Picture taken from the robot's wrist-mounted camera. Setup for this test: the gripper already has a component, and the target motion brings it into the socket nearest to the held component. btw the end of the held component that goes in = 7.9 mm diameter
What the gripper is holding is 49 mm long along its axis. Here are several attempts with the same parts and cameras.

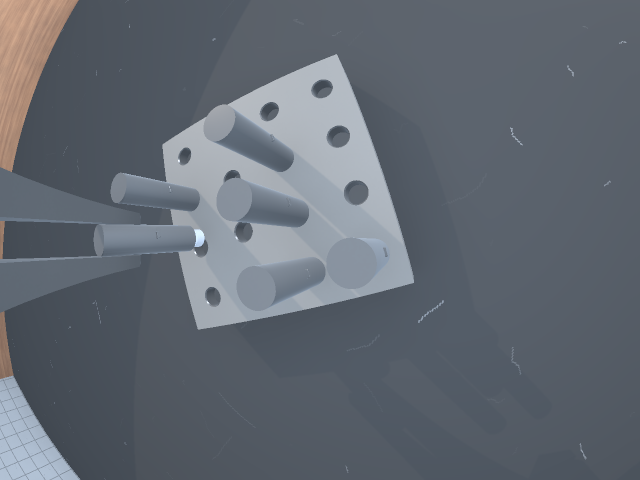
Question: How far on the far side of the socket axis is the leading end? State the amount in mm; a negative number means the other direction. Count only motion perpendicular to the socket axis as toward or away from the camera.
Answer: -0.8
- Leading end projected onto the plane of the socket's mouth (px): (201, 238)
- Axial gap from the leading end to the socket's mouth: 1.9 mm

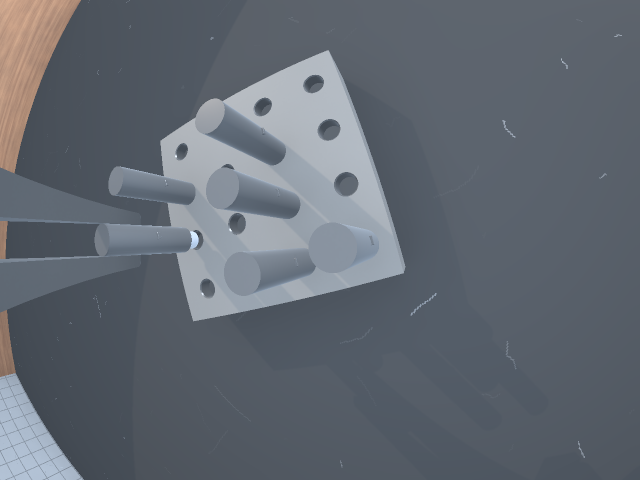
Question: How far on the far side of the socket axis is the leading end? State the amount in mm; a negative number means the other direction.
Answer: 0.0
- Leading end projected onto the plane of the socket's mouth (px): (196, 239)
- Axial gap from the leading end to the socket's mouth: 2.4 mm
